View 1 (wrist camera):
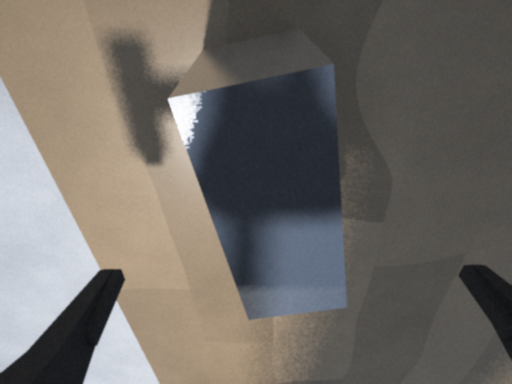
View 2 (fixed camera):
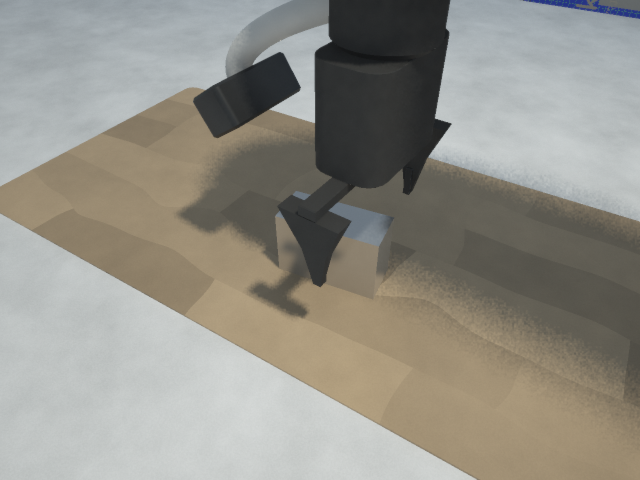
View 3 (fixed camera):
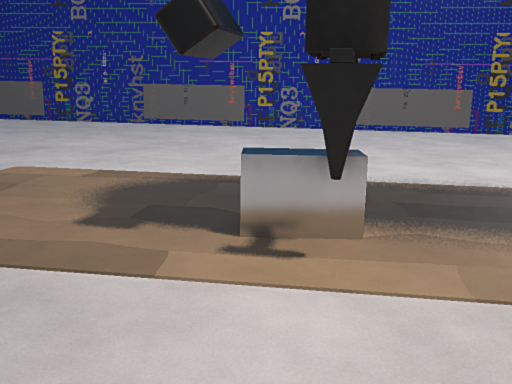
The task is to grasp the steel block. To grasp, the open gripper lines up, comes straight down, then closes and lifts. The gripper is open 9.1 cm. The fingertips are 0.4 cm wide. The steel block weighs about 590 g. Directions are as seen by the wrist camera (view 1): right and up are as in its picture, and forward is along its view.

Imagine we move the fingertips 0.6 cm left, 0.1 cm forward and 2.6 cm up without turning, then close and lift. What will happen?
It's held firmly, and lifts cleanly.

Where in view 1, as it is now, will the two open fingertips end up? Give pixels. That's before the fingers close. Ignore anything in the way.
[103, 178] and [436, 175]
